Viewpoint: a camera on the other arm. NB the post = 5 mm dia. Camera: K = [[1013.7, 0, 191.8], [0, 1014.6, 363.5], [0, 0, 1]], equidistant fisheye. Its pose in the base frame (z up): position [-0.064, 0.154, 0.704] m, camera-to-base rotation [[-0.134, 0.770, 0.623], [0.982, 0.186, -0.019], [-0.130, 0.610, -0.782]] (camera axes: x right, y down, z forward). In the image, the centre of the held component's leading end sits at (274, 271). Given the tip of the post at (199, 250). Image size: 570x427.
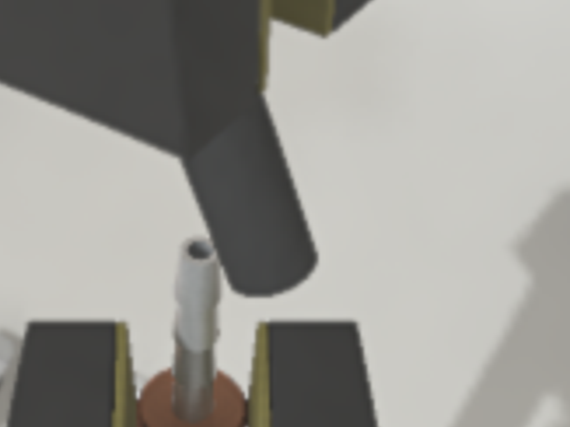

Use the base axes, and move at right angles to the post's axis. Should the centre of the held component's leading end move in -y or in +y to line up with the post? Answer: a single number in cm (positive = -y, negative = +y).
0.73
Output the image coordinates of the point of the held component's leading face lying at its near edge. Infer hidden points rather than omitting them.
(269, 299)
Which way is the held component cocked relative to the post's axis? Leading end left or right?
right
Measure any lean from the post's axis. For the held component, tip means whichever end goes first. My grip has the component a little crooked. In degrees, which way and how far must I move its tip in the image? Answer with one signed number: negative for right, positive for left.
22°
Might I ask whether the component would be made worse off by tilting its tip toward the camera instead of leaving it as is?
Yes
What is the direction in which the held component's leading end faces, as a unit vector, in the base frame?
[0.89, 0.46, -0.02]
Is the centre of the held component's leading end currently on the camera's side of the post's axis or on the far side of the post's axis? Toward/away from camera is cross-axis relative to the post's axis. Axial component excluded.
camera's side
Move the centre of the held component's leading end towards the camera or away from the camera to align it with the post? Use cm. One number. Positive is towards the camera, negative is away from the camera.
-0.37
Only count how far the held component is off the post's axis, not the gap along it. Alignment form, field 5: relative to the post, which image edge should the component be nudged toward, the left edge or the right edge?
Left edge
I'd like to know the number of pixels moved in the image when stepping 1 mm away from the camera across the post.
7.5
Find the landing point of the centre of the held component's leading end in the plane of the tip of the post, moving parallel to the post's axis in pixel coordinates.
(272, 285)
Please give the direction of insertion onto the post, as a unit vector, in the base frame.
[0.97, 0.07, -0.24]
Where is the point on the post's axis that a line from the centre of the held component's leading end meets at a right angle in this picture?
(200, 236)
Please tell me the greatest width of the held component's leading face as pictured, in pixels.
93
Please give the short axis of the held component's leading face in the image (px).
48
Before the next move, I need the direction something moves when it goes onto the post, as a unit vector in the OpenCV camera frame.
[-0.03, 0.61, 0.79]
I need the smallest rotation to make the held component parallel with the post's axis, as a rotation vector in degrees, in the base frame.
[-6, 11, -22]
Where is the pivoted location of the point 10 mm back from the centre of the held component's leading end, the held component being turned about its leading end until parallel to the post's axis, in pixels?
(284, 190)
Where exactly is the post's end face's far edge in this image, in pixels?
(201, 236)
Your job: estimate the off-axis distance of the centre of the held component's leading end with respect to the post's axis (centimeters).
0.80
